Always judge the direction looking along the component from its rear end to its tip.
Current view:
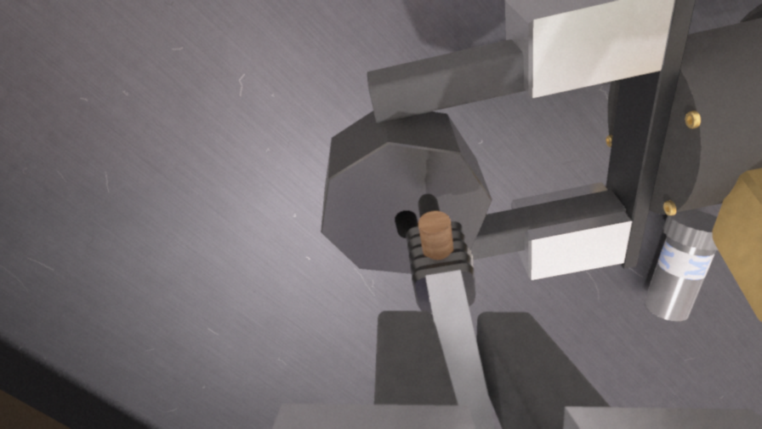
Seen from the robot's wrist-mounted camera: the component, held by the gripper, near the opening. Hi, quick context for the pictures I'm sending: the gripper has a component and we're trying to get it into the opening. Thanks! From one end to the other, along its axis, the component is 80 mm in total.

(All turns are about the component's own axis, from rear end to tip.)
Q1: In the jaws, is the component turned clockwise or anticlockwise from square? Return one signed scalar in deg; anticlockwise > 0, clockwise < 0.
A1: +10
